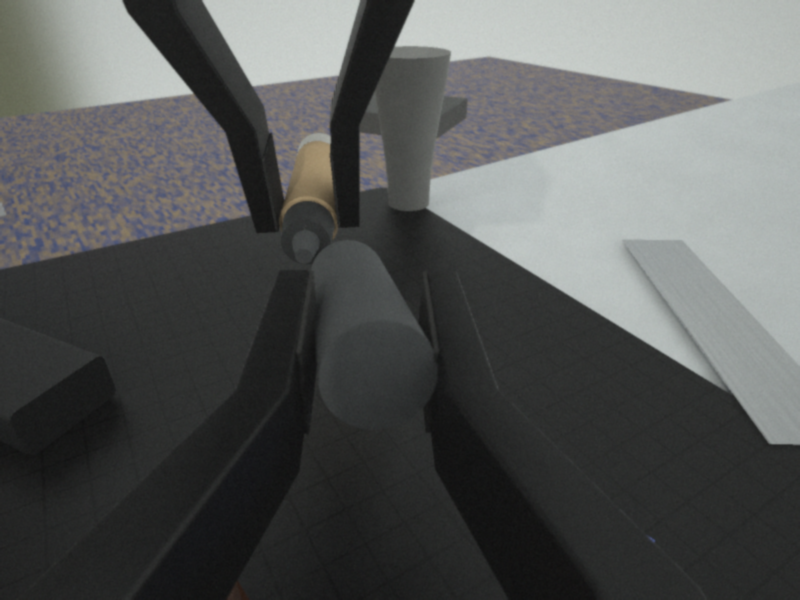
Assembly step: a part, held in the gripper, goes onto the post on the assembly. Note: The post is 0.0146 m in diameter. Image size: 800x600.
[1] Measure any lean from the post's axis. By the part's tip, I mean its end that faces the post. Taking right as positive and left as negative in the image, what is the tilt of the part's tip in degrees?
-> -4°

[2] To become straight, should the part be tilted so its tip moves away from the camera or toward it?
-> It should be tilted so its tip moves toward the camera.

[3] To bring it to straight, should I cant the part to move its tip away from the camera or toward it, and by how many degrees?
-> Tip toward the camera, 14°

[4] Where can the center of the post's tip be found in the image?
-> [303, 256]

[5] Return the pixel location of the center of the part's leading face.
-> [347, 275]

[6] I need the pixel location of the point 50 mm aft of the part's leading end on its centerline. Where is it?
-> [375, 363]

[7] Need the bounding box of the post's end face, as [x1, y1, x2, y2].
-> [295, 248, 312, 263]

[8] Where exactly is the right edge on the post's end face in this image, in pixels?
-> [312, 257]

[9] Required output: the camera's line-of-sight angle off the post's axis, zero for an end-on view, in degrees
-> 28°

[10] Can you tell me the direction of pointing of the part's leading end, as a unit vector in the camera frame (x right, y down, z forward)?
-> [-0.18, -0.32, 0.93]

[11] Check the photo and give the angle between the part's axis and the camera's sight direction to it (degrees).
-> 17°

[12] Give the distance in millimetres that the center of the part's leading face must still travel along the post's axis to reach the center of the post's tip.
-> 8.8 mm

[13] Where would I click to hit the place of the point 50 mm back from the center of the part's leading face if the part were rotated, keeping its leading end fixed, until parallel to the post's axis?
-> [345, 426]

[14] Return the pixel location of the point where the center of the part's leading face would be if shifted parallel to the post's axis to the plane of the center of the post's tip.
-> [347, 258]
